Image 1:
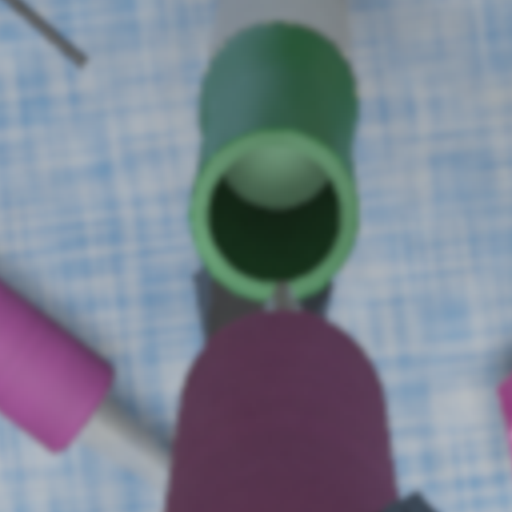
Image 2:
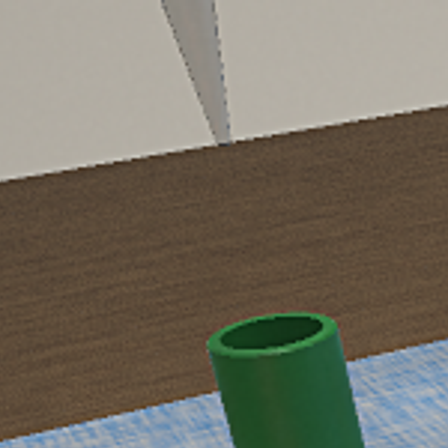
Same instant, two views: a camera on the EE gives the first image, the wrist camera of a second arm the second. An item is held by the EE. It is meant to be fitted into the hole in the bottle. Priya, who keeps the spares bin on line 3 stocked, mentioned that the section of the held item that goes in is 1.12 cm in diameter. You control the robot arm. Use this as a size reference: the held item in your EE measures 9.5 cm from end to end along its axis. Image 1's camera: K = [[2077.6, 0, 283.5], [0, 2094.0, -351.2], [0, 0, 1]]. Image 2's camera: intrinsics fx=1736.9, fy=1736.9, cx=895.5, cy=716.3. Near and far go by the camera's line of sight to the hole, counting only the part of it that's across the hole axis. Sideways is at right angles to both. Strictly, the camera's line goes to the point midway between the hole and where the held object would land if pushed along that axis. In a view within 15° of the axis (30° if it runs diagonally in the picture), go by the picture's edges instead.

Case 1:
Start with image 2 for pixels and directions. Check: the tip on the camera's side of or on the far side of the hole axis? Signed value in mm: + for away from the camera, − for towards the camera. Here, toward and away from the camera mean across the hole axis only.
+1.2
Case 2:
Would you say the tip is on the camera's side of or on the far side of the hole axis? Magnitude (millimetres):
1.2 mm to the far side
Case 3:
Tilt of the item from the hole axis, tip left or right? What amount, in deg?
0°
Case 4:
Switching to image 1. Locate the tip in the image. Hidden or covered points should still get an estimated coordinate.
(282, 292)
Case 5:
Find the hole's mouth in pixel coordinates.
(274, 215)
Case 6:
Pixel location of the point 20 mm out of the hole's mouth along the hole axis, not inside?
(272, 263)
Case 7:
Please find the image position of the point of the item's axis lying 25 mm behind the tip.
(282, 371)
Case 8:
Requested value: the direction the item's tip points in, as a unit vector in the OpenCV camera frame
[0.00, 0.00, 1.00]
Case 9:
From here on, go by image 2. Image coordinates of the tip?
(224, 145)
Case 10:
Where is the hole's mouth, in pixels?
(271, 332)
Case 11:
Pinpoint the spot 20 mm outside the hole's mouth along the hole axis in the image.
(242, 215)
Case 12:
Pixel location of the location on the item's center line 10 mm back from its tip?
(208, 80)
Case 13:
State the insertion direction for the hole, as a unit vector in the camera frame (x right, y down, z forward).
[0.05, 0.85, 0.52]
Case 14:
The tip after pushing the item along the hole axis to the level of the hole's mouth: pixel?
(270, 330)
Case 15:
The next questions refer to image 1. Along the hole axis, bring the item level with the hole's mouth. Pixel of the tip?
(284, 215)
